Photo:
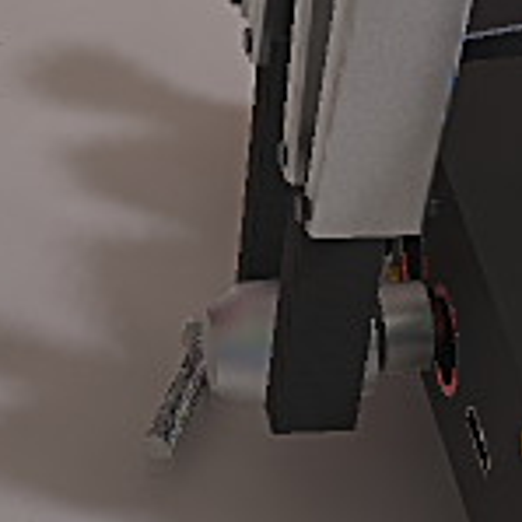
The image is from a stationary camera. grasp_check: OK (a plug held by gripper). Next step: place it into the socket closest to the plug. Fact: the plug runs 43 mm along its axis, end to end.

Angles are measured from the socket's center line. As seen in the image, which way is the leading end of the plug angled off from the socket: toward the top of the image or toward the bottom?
top

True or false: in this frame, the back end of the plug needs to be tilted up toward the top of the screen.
True

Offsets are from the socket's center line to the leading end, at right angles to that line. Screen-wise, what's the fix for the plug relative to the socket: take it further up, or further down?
Take it further down on the screen.

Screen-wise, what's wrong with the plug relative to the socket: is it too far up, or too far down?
It's too far up on the screen.
